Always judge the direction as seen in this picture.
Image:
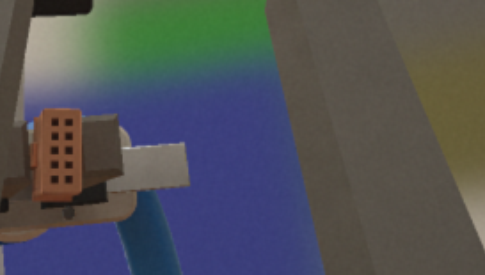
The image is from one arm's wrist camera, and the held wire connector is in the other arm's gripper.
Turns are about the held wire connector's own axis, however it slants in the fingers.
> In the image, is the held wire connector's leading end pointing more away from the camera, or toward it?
toward

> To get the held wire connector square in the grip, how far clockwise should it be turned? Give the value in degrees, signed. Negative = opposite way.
-5
